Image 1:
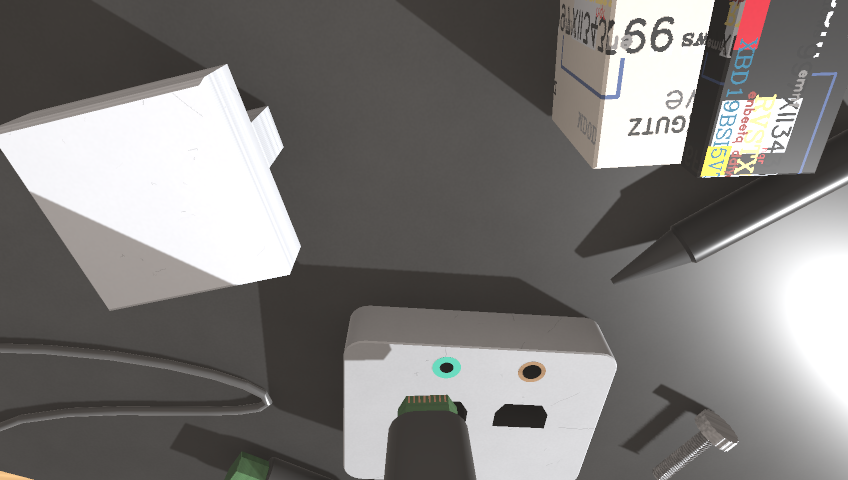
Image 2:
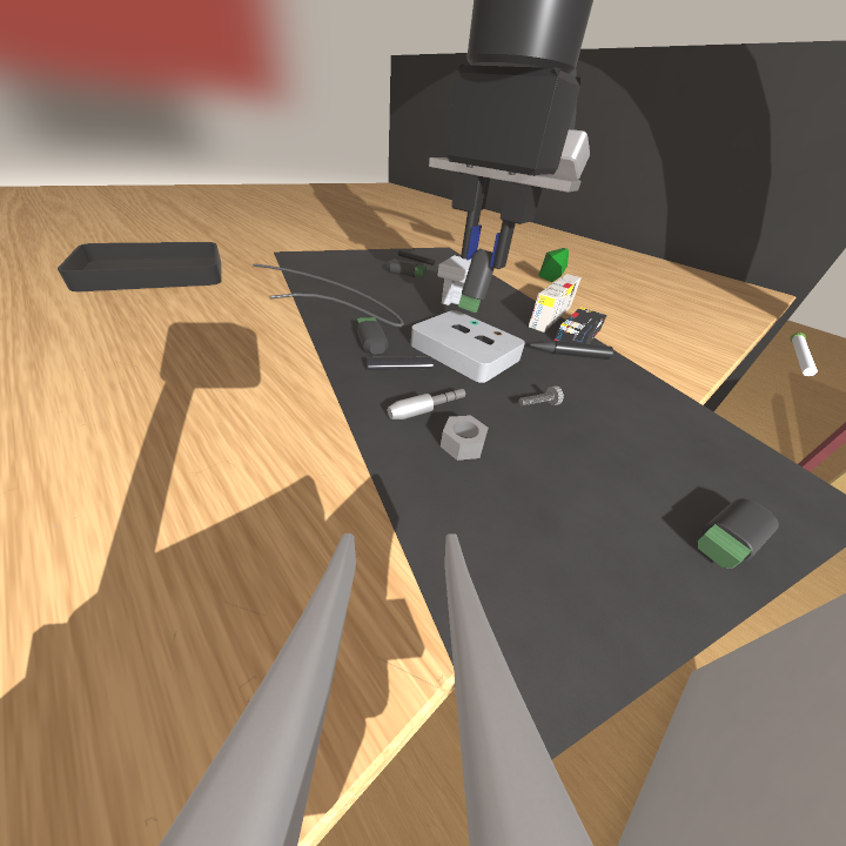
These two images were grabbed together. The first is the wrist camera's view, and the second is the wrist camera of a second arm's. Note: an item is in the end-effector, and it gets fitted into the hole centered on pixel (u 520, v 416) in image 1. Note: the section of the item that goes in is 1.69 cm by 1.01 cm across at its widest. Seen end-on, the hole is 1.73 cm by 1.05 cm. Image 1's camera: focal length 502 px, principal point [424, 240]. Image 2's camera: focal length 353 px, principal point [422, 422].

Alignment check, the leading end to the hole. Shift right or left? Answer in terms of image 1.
right
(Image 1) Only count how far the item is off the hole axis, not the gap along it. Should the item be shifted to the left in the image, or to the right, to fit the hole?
It should be shifted to the right.
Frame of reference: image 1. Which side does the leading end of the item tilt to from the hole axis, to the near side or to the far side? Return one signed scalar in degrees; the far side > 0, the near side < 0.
16
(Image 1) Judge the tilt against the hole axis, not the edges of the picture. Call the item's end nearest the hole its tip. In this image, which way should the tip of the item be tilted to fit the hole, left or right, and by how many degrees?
Right, 2 degrees
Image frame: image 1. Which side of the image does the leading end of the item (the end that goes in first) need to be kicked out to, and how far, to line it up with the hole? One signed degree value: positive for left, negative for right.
-2°
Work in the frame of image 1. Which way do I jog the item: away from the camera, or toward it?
away
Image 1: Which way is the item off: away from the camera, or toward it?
toward
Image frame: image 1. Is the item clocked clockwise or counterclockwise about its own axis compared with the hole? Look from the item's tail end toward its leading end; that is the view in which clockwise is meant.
counterclockwise
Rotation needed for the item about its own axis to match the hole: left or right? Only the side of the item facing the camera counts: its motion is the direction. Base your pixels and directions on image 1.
right
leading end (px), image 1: [427, 410]
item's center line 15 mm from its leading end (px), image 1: [428, 443]
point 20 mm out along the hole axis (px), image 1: [533, 471]
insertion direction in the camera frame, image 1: [-0.01, -0.49, 0.87]
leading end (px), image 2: [468, 309]
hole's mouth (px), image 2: [485, 339]
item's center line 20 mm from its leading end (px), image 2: [475, 287]
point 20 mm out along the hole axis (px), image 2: [490, 317]
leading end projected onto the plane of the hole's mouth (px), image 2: [465, 322]
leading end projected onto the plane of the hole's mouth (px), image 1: [426, 379]
